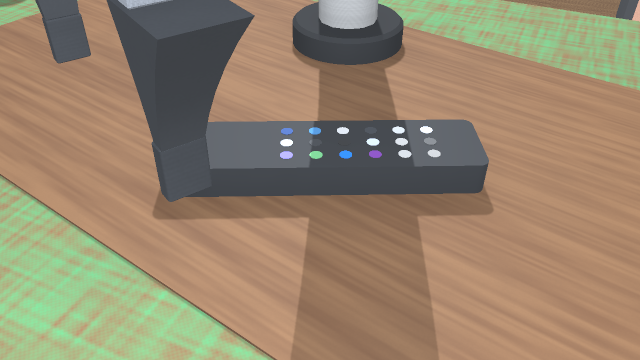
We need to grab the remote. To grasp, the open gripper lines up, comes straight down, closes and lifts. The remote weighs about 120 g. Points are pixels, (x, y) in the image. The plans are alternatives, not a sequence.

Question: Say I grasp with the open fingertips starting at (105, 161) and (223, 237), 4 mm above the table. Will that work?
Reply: No.

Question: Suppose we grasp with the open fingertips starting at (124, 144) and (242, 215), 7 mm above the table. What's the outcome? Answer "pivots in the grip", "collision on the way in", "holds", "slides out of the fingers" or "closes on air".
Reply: slides out of the fingers
